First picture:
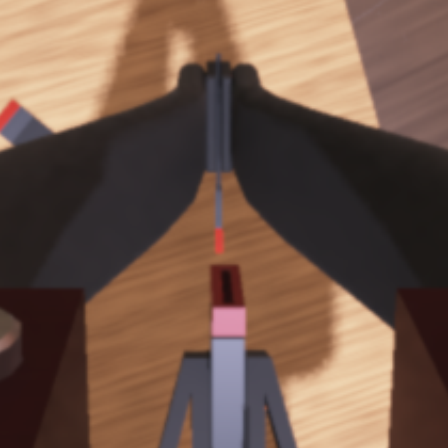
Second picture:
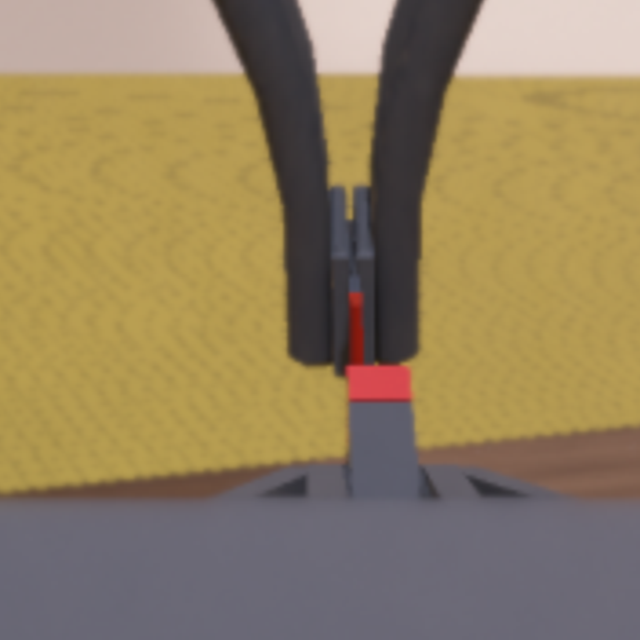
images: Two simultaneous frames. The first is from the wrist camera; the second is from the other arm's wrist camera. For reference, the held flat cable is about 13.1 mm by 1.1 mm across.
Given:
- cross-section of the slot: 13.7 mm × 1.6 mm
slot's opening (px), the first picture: x=226, y=285
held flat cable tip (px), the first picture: x=218, y=246
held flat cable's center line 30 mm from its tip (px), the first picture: x=218, y=66
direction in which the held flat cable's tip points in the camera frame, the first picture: [0.00, 1.00, 0.02]
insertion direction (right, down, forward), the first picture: [0.00, 0.96, 0.27]
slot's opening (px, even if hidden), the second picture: x=376, y=450
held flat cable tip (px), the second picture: x=357, y=375
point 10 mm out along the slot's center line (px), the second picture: x=373, y=387
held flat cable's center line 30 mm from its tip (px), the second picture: x=350, y=284
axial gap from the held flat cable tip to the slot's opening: 8 mm
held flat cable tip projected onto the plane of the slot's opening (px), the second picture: x=359, y=426
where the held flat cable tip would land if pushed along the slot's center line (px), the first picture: x=218, y=291
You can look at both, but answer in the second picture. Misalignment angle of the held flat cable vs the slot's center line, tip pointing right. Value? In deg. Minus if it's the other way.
1
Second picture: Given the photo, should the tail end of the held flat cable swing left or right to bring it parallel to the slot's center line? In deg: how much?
right, 1°
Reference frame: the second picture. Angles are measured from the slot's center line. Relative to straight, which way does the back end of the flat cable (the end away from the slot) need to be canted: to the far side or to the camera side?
Camera side
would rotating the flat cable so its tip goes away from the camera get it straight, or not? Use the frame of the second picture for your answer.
yes
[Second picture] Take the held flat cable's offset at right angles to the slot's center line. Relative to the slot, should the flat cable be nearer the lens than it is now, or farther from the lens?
Farther
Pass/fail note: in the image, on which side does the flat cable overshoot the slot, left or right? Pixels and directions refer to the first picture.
Left
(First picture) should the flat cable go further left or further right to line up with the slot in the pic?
further right
